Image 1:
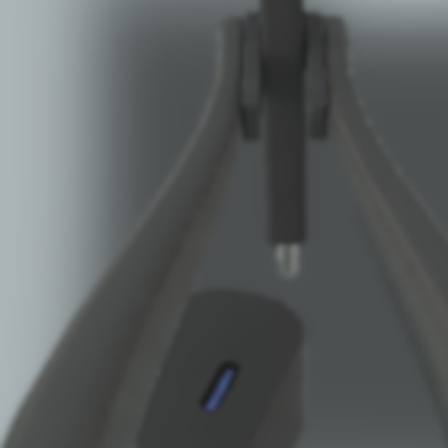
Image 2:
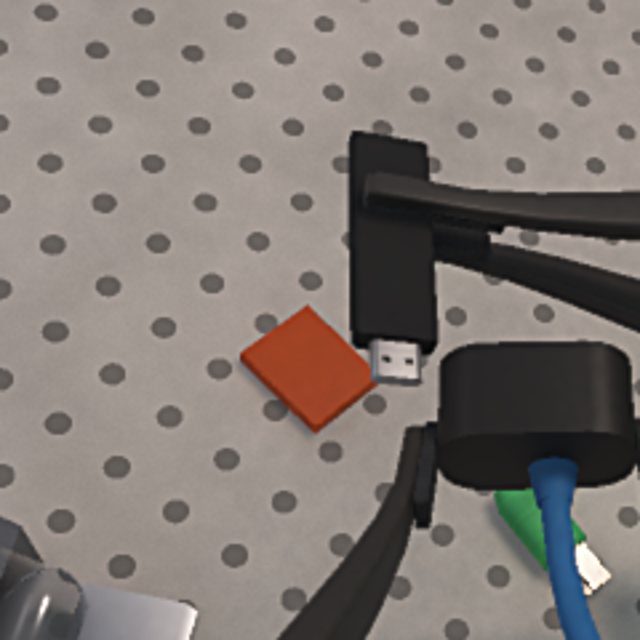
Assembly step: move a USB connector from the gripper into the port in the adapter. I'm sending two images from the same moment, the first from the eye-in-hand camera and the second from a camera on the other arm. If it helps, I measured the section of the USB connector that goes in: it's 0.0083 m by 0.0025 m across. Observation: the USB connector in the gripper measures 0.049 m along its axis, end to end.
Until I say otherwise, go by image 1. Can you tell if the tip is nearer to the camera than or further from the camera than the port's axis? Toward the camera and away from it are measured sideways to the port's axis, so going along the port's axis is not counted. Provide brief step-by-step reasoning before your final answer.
Image 1: tip at (289, 259), port at (220, 385)
Image 2: tip at (396, 382), port at (550, 381)
Let g be the gap along the axis, d the offset away from image 1's camera, and s the offset to the right in image 1
s ≈ 9.7 mm
In image 1 it looks 16.0 mm out along the axis: 0.71 g + 0.71 d - 0.03 s = 16.0
In image 2 it looks -24.6 mm across the axis (right is positive): -0.91 d - 0.41 s = -24.6
Solving: g = 0.3 mm, d = 22.7 mm
Answer: Further

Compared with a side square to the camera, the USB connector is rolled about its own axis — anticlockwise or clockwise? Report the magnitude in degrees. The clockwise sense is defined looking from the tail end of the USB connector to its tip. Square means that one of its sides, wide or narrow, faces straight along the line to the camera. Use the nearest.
2° clockwise

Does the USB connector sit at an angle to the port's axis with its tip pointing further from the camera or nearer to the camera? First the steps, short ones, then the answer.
If it were straight, the USB connector would be seen about 50° from end-on
It's seen about 54° from end-on
Its tail end leans 54 - 50 = 4° further from the camera, so its tip points nearer to the camera
Answer: Nearer

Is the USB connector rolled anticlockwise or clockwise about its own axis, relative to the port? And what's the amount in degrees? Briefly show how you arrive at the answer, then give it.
Across its tip, its midline runs from (280, 259) to (298, 259)
Matched to the port, that would run from (280, 257) to (297, 261)
So it's rolled about 19° anticlockwise
Answer: 19° anticlockwise

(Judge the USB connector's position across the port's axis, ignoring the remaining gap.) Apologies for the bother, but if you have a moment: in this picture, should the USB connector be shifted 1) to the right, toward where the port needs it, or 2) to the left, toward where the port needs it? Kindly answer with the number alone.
2
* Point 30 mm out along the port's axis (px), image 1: (207, 191)
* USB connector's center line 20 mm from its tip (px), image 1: (286, 135)
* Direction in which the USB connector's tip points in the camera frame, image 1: [-0.02, 0.88, 0.47]
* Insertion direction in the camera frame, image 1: [-0.03, 0.85, 0.53]
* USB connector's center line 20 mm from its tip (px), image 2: (392, 278)
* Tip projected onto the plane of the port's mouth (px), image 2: (396, 384)
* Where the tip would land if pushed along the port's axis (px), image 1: (289, 261)
